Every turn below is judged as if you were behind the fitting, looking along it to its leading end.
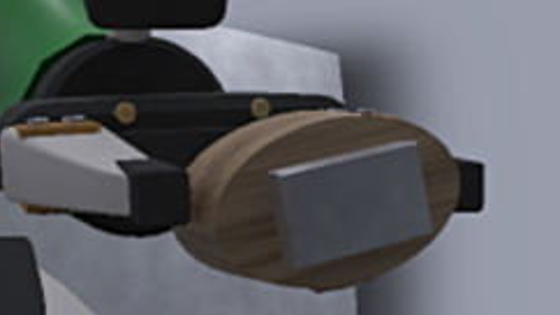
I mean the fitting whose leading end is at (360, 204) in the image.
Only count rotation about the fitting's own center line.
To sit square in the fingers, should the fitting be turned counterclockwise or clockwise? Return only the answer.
counterclockwise

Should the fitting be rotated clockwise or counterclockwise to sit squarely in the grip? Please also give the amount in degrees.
counterclockwise, 11 degrees
